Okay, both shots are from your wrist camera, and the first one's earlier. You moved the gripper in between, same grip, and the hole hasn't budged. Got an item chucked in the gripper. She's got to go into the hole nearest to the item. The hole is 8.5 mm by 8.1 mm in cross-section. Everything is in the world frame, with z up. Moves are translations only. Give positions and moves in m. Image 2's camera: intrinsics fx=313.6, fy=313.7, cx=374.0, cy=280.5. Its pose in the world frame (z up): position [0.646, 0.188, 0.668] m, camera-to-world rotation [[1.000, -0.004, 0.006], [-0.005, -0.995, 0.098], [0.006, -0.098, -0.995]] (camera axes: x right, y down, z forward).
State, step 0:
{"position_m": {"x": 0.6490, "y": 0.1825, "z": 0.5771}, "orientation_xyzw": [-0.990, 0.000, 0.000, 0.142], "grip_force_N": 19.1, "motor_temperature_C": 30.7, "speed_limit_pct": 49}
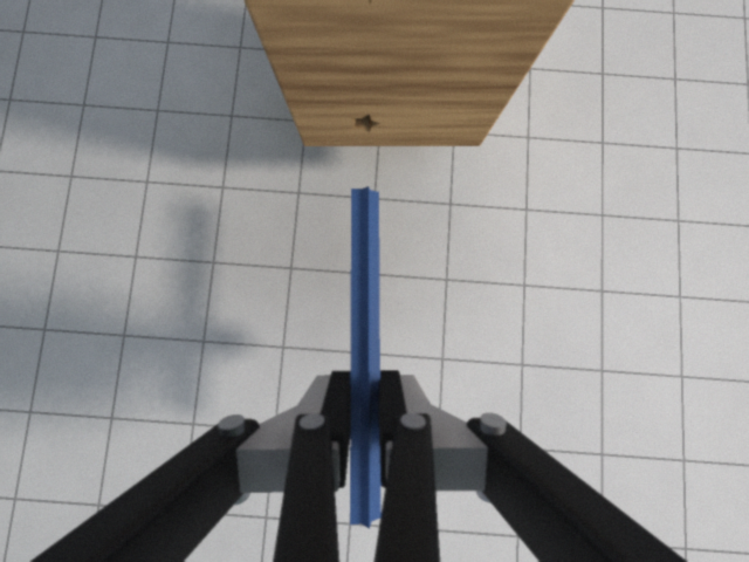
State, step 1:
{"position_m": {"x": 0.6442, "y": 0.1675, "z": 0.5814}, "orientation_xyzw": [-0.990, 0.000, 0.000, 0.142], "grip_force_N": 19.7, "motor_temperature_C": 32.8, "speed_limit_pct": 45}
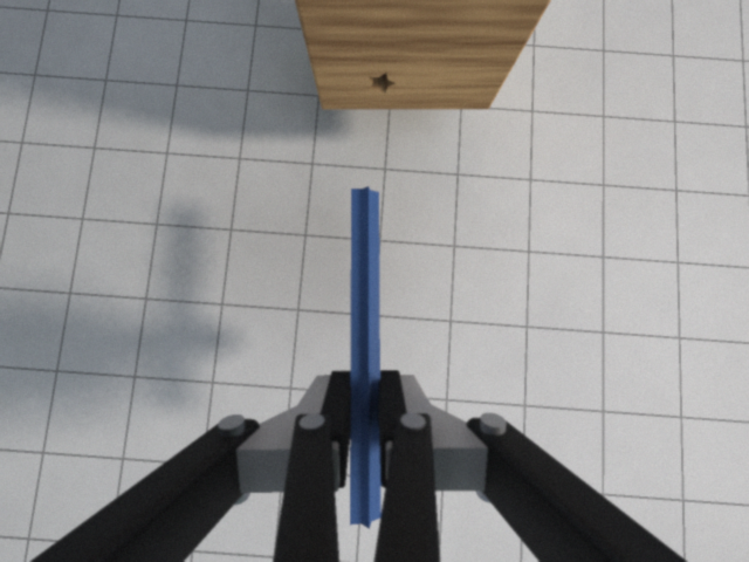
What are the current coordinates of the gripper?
{"x": 0.6442, "y": 0.1675, "z": 0.5814}

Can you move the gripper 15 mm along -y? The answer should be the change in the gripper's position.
{"x": 0.0000, "y": -0.0150, "z": 0.0000}
